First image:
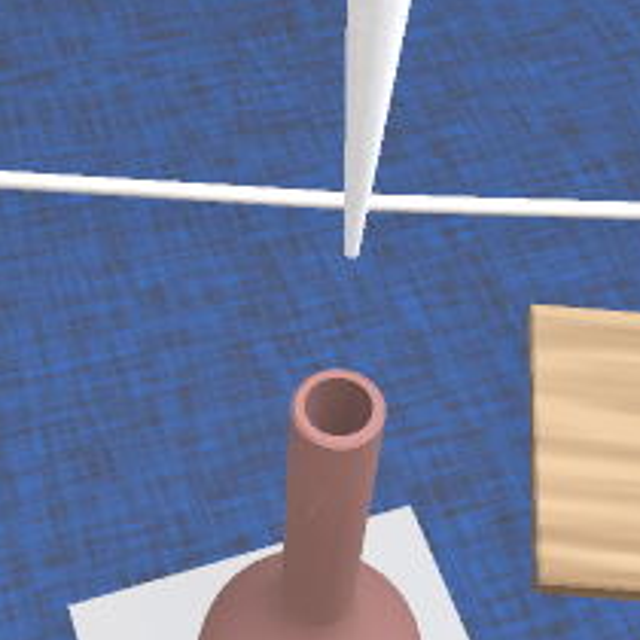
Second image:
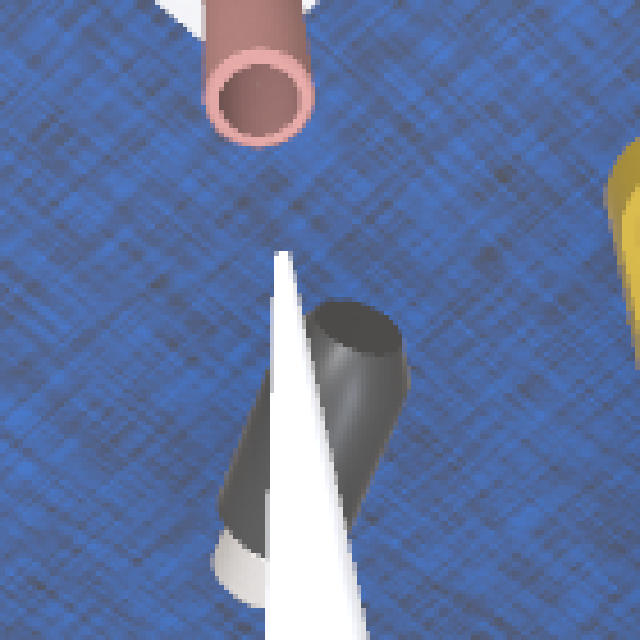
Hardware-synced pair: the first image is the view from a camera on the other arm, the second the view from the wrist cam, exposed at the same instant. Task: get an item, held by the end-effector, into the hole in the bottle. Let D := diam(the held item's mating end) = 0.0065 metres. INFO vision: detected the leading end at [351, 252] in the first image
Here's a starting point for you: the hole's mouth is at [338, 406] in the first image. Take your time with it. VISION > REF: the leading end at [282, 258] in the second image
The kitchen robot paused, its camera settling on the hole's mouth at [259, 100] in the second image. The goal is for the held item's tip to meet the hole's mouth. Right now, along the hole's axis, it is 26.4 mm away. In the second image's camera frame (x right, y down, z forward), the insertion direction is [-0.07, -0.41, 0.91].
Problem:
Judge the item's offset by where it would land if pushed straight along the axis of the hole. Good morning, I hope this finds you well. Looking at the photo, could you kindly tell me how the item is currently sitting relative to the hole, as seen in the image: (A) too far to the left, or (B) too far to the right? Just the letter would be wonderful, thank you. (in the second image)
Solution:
B
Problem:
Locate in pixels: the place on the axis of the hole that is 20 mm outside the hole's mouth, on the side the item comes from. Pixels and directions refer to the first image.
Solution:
[351, 291]
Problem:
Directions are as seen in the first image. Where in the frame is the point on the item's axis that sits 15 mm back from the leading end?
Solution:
[364, 131]
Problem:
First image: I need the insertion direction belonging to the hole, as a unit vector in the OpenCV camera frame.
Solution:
[-0.05, 0.52, 0.85]
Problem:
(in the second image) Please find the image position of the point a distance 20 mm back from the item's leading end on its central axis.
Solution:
[296, 417]
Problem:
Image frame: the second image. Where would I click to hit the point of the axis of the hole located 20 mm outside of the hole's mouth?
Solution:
[268, 214]
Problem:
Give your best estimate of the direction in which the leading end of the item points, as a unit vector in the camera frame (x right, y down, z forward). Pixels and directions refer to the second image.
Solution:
[-0.07, -0.41, 0.91]
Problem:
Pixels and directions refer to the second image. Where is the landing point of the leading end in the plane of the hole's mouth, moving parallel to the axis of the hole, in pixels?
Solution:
[268, 102]
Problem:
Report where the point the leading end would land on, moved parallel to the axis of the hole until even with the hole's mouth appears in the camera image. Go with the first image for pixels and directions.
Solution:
[333, 411]
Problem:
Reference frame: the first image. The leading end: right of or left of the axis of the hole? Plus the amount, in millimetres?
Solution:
0 mm
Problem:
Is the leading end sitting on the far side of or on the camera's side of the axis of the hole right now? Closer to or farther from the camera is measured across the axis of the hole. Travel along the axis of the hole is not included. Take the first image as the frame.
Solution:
Camera's side
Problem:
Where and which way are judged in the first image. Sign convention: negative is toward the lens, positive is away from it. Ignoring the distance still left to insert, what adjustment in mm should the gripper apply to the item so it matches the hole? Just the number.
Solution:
1
